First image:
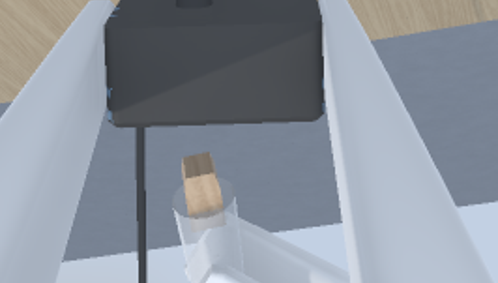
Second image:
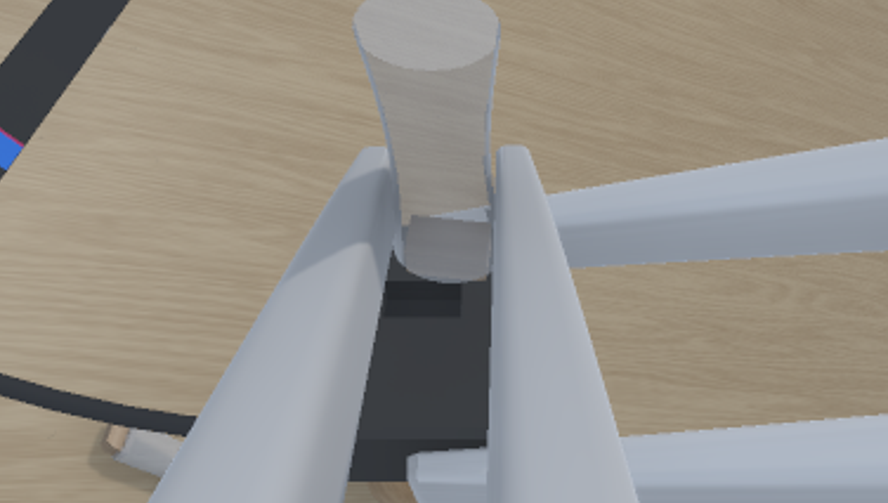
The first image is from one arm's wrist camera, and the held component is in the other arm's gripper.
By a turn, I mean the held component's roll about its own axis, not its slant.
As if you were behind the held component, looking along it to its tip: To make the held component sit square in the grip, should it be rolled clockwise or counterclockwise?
Counterclockwise

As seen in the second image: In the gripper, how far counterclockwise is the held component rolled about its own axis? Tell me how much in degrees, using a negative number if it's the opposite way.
-7
